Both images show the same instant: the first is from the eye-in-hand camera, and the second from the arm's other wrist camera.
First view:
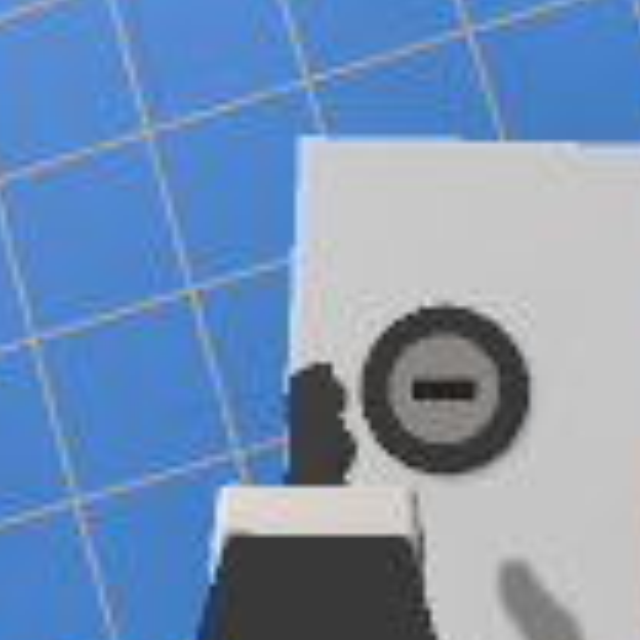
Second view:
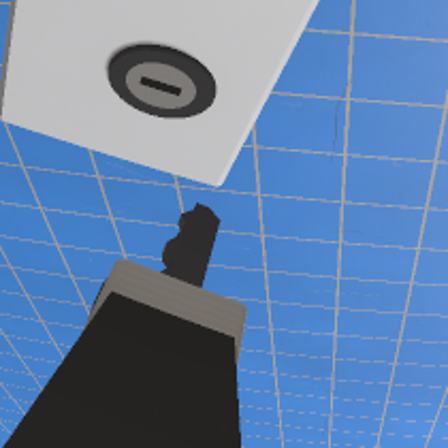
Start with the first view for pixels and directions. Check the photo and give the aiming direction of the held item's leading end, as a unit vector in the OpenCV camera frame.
[0.00, -0.44, 0.90]

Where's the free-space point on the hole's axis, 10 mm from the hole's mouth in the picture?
[438, 381]

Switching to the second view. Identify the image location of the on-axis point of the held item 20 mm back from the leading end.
[182, 266]

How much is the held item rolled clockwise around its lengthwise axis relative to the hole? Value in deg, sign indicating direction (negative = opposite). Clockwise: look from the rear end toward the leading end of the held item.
0

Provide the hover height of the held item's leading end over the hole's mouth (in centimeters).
2.29 cm

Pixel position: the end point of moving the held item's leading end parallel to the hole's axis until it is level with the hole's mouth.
[222, 102]

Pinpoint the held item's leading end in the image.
[201, 209]

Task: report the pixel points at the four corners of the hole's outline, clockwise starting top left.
[141, 75], [182, 88], [179, 96], [139, 83]

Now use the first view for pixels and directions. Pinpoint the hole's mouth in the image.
[443, 389]

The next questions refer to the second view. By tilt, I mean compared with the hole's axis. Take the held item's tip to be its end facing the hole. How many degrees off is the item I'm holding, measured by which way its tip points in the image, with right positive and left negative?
5°

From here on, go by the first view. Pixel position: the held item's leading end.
[321, 371]

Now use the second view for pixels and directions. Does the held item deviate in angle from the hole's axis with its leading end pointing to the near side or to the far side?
Far side

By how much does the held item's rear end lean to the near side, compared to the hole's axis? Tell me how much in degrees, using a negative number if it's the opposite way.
34

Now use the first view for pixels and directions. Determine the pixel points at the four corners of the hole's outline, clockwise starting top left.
[412, 377], [476, 379], [475, 401], [411, 398]

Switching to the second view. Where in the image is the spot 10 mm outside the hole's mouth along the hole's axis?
[149, 130]

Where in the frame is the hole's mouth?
[160, 86]

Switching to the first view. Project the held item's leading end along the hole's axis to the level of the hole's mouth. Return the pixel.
[346, 391]

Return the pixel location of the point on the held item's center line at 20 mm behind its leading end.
[321, 465]
